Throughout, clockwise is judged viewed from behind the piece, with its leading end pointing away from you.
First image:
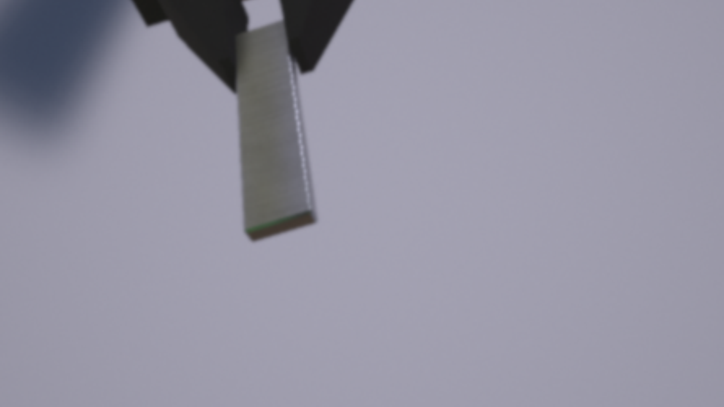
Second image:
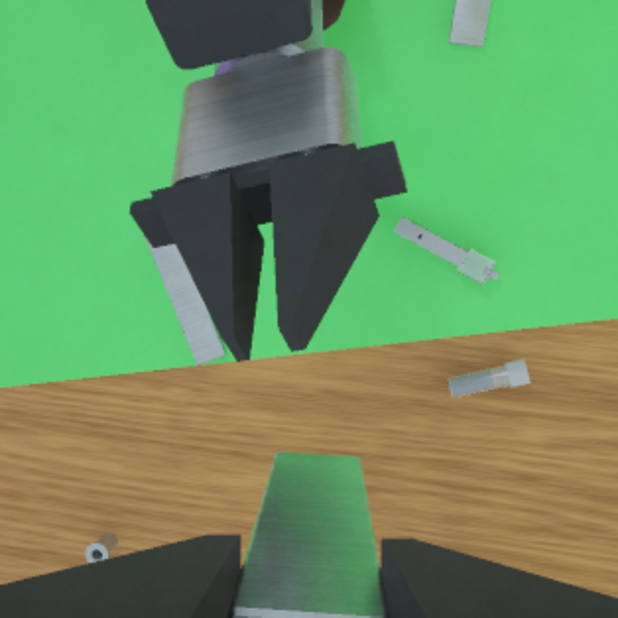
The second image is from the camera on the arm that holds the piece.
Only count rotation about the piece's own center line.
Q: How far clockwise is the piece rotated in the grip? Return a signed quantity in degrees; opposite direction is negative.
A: +2
